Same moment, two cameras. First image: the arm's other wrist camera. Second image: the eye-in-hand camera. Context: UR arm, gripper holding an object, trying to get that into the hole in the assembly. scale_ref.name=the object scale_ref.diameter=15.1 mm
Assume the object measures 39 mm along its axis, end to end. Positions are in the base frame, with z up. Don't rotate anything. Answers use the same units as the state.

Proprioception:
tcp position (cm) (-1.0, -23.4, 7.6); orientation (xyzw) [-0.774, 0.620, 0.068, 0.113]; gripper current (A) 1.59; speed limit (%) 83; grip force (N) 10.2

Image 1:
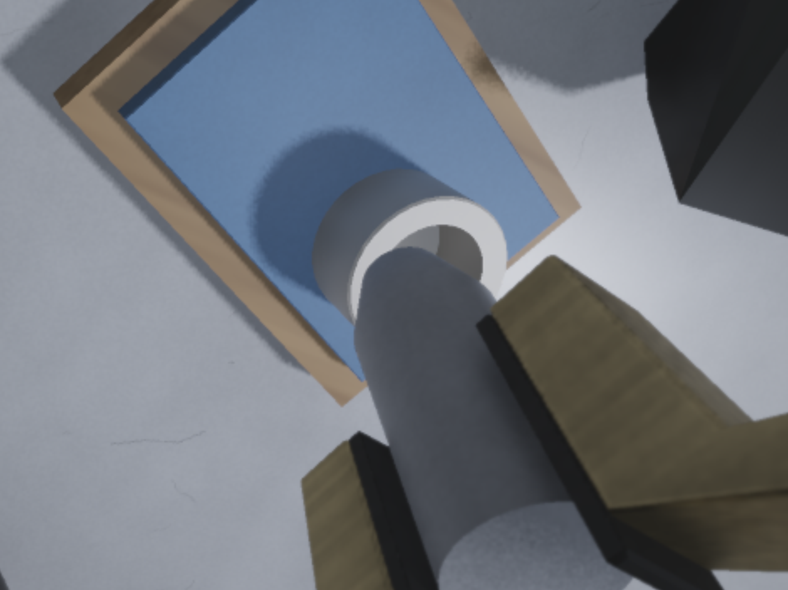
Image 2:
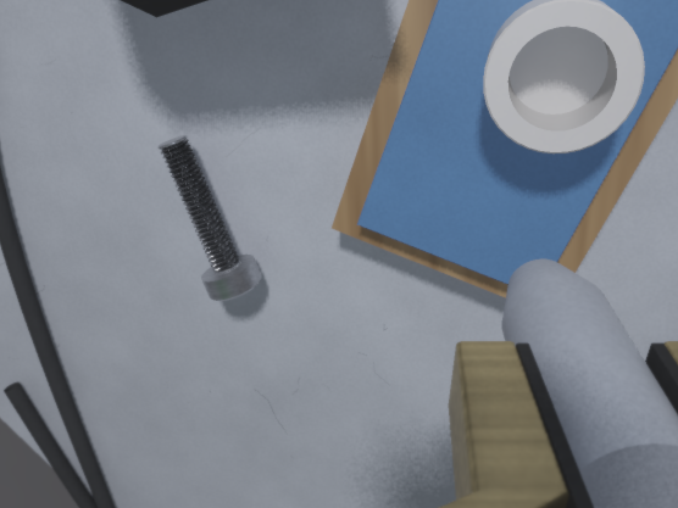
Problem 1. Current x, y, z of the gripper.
(-1.0, -23.4, 7.6)

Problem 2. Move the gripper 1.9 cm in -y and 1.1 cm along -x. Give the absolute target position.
(-2.1, -25.3, 7.6)
